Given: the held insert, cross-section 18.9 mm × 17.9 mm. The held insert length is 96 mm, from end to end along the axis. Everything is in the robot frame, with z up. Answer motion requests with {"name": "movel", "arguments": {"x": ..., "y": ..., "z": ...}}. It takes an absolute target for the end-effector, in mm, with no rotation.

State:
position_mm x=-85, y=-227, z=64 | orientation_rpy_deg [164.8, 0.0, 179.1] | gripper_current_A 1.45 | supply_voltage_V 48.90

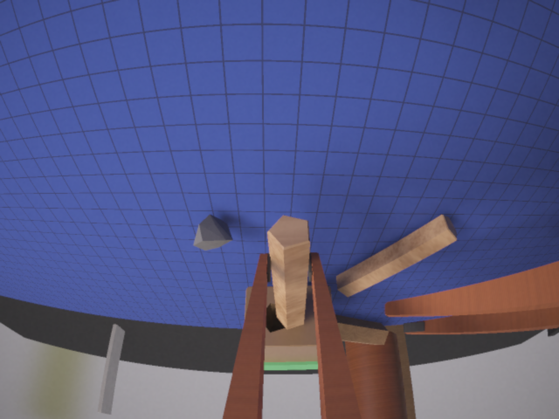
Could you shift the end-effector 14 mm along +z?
{"name": "movel", "arguments": {"x": -85, "y": -227, "z": 78}}
